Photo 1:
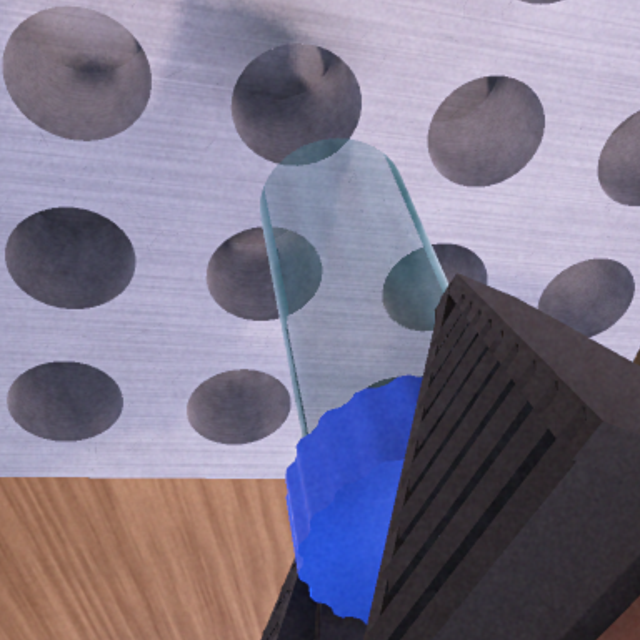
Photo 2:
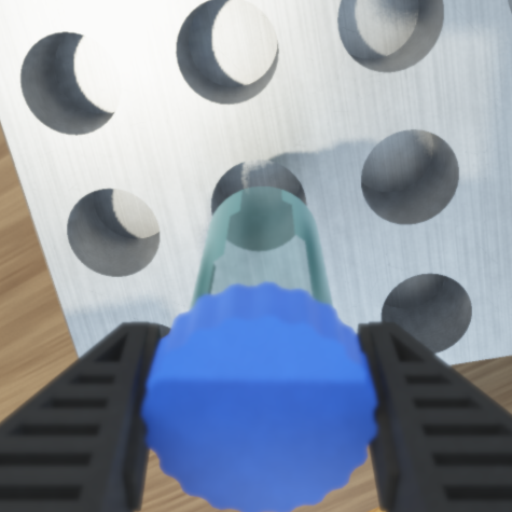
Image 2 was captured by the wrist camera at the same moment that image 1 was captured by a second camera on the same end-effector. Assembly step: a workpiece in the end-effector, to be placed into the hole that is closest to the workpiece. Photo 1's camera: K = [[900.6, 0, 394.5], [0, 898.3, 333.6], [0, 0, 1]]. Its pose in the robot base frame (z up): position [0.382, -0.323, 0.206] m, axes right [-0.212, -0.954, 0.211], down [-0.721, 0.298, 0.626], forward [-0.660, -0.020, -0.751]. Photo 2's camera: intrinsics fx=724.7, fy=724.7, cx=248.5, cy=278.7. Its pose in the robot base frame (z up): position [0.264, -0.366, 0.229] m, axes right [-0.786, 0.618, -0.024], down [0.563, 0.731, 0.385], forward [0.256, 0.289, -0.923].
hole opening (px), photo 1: [297, 107]
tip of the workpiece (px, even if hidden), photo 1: [332, 202]
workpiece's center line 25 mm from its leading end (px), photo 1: [359, 287]
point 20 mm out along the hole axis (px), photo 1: [311, 155]
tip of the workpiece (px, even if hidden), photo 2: [262, 238]
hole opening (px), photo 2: [258, 206]
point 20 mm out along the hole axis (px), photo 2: [257, 230]
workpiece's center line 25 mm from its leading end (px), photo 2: [262, 281]
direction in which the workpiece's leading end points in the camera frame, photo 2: [0.02, -0.39, 0.92]
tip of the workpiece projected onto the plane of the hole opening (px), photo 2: [263, 197]
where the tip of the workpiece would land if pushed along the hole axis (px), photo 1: [306, 117]
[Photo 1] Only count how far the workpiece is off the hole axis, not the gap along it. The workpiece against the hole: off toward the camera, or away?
away
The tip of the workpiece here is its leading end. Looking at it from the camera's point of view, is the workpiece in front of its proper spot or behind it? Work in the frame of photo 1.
behind
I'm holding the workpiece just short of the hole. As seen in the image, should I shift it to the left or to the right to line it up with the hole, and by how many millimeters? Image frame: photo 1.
To the left, 1.1 mm
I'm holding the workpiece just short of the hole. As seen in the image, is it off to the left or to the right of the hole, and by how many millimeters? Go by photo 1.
To the right, 1.1 mm
